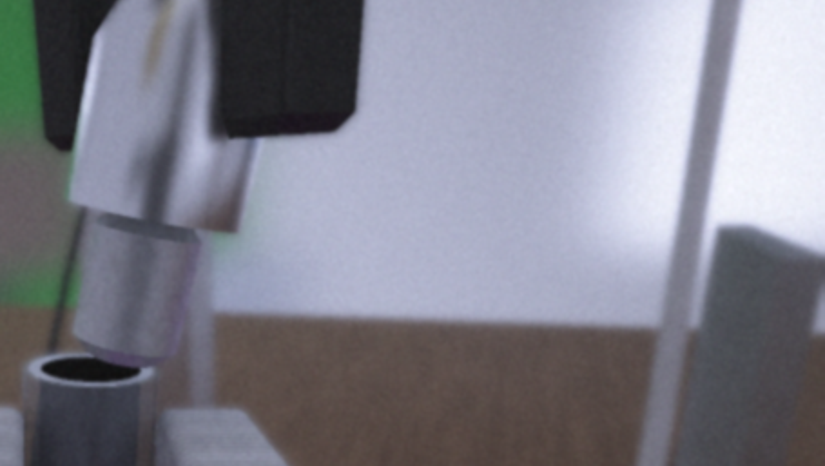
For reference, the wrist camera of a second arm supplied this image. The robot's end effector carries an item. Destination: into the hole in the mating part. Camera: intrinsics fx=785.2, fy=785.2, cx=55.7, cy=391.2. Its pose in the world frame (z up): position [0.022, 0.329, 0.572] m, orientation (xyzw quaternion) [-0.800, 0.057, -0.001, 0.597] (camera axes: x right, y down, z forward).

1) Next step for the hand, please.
Tilt the item's tail end 9° left, pivoting on its tip. Move the item 3 mm left and 8 mm away from the camera. Then slide it straight in.
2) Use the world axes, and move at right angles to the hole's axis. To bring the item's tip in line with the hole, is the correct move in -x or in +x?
-x
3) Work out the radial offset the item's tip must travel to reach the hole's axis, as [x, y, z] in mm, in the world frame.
[-1.8, 8.7, 0.2]
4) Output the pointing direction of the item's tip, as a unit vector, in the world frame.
[-0.25, 0.03, -0.97]
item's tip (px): (121, 355)
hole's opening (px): (90, 369)
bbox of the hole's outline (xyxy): [40, 356, 141, 383]
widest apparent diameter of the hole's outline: 101 px
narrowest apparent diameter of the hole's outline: 26 px
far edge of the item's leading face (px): (120, 347)
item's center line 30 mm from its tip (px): (190, 34)
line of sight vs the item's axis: 77°
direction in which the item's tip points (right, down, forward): [-0.18, 0.94, 0.29]
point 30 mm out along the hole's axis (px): (99, 81)
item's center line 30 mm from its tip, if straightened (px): (135, 28)
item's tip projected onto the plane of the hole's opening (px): (119, 391)
